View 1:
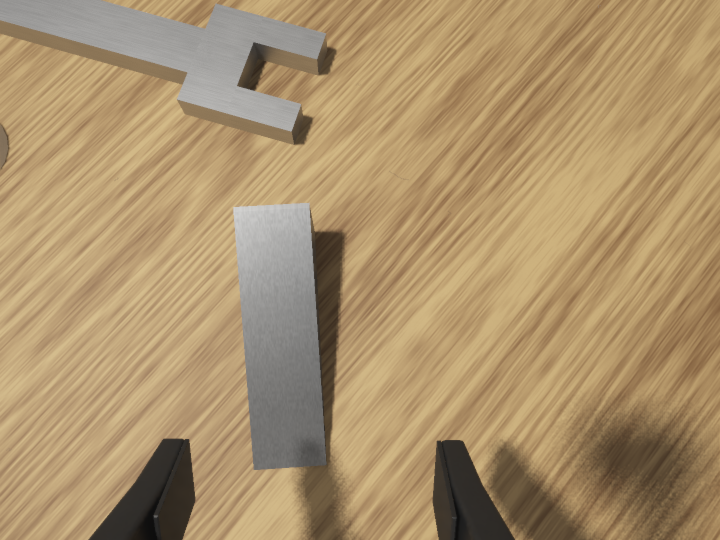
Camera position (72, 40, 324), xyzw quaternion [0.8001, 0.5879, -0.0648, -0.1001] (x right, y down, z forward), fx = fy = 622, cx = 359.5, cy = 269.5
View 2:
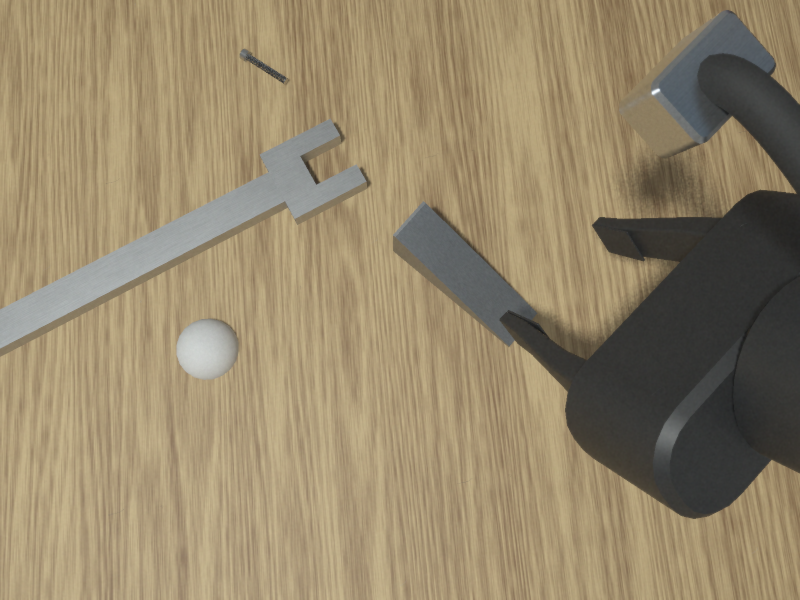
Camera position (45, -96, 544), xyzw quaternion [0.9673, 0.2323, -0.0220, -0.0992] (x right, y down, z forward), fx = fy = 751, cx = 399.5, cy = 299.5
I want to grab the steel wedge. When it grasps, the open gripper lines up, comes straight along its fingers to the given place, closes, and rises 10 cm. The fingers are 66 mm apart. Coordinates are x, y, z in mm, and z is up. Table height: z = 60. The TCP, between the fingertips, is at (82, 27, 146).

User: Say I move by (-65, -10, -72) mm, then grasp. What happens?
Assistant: It's held firmly, and lifts cleanly.

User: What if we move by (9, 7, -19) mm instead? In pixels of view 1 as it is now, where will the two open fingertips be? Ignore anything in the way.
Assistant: (236, 486) and (456, 488)

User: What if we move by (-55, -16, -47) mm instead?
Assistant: (145, 322) and (327, 324)

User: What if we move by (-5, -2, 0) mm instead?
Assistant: (179, 453) and (420, 454)

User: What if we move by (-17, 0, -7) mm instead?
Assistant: (184, 410) and (412, 411)

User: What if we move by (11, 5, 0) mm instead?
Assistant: (222, 505) and (466, 506)

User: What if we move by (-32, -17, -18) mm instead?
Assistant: (128, 379) and (341, 381)

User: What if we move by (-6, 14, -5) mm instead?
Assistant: (241, 431) and (473, 433)
